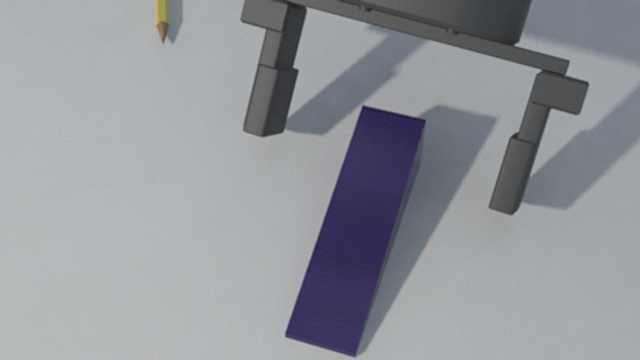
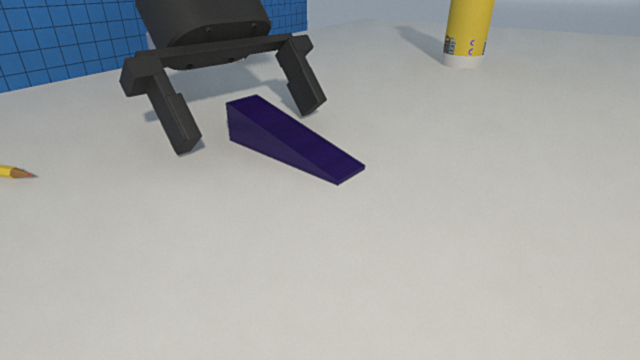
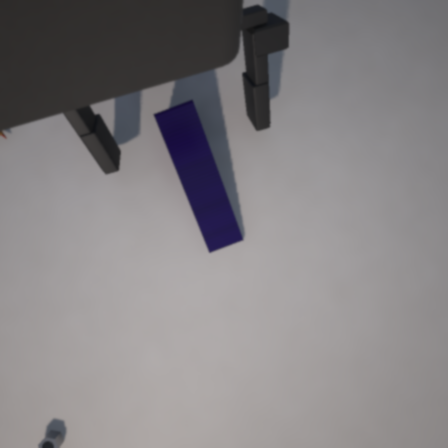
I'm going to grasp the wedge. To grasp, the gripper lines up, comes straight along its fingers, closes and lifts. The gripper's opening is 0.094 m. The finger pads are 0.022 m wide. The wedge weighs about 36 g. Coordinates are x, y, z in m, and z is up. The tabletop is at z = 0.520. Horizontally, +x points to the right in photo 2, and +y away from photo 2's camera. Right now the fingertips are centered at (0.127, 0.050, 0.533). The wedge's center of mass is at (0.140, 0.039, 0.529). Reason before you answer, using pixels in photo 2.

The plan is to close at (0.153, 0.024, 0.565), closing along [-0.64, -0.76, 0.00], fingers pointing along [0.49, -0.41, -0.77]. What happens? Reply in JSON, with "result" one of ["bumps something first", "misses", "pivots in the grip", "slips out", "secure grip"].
Open fingertips: (230, 106) and (343, 73)
Their height above the table: 0.045 m
Way in: clear.
Between the pads: nothing. They close 0.026 m to the side of it.
Answer: {"result": "misses"}
